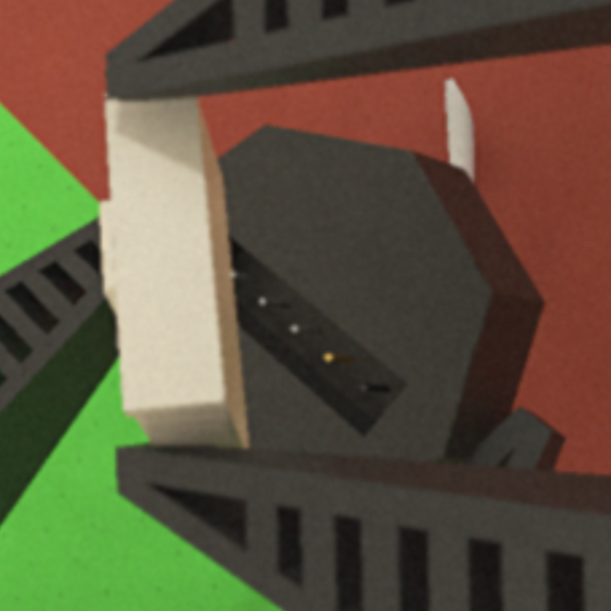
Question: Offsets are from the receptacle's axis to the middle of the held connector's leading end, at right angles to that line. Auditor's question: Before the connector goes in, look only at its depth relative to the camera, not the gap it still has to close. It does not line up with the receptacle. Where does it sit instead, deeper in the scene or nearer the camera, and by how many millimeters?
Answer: Nearer the camera, 9 mm
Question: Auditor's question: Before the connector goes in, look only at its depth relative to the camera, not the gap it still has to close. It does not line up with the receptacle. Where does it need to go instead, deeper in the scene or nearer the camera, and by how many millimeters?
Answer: Deeper in the scene, 9 mm
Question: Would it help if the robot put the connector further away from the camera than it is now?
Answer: Yes
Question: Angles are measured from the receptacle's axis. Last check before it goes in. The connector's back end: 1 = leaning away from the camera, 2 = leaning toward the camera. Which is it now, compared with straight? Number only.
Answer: 2
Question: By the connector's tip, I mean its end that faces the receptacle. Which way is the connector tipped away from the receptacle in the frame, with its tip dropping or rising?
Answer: dropping
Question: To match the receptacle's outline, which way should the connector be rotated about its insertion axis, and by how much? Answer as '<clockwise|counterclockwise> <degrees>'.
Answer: counterclockwise 39
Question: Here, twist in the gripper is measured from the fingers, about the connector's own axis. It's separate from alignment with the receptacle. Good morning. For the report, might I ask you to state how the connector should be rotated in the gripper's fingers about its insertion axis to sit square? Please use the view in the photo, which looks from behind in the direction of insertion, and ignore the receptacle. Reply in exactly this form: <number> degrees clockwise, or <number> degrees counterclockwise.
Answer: 7 degrees clockwise
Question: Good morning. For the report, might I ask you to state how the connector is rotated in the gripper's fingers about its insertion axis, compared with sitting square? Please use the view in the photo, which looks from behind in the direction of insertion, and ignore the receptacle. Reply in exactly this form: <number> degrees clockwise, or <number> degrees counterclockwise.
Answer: 7 degrees counterclockwise
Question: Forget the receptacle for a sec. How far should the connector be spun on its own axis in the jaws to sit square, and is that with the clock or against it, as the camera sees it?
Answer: 7 degrees with the clock
